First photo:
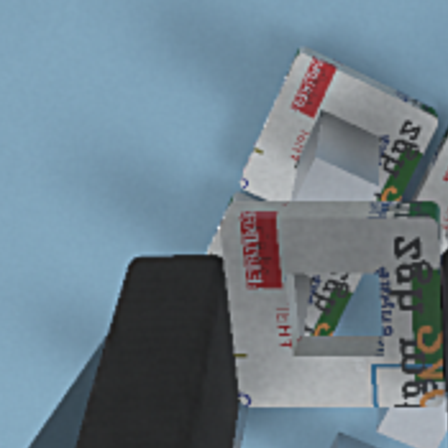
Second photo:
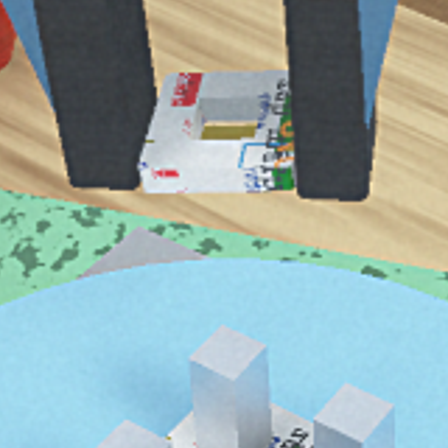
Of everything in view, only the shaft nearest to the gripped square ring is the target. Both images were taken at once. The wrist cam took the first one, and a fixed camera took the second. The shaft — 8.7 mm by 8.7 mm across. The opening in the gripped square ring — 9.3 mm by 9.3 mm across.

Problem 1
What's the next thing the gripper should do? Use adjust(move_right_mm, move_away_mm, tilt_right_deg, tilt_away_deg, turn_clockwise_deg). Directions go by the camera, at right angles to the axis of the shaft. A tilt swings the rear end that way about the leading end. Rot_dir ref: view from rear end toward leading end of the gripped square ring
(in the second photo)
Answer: adjust(-2.9, -2.1, 6, 2, 28)
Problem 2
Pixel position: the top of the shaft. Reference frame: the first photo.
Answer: [333, 201]
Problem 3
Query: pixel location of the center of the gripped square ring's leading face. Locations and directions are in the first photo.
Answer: [340, 296]
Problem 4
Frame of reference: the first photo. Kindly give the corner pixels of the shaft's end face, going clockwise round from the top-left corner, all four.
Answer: [315, 157], [378, 186], [350, 244], [287, 216]
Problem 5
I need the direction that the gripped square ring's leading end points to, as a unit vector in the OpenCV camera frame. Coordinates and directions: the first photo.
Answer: [0.01, -0.50, 0.86]
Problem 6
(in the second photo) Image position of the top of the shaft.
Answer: [227, 351]
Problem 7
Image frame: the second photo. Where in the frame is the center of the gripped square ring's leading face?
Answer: [231, 142]
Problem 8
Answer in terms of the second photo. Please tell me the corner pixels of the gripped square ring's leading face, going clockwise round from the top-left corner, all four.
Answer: [171, 97], [314, 94], [296, 192], [143, 195]
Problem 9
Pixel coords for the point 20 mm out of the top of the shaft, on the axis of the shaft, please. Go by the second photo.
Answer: [219, 254]
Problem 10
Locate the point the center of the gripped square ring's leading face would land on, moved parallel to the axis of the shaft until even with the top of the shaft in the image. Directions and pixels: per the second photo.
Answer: [245, 340]
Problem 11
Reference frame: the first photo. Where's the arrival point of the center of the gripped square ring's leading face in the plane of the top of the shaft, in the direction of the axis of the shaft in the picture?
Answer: [350, 180]
